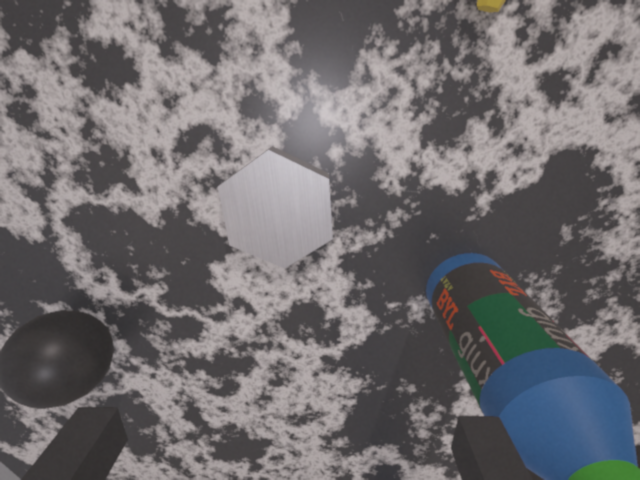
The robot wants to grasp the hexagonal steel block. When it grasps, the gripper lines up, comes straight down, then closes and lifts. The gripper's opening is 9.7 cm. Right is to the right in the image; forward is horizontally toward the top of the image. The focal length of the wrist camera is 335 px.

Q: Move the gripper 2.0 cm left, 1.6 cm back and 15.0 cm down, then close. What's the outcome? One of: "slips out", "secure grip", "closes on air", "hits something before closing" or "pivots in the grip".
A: slips out

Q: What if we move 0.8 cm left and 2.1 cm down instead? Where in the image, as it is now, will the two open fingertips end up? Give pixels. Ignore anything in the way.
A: (137, 366) and (410, 372)

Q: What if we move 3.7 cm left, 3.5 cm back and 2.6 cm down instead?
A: (92, 421) and (326, 427)

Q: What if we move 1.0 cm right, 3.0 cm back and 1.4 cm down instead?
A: (192, 444) and (454, 451)

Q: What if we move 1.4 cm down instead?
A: (148, 384) and (438, 390)

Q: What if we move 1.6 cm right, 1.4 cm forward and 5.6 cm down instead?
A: (226, 281) and (451, 285)

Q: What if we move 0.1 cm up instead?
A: (124, 422) and (453, 430)
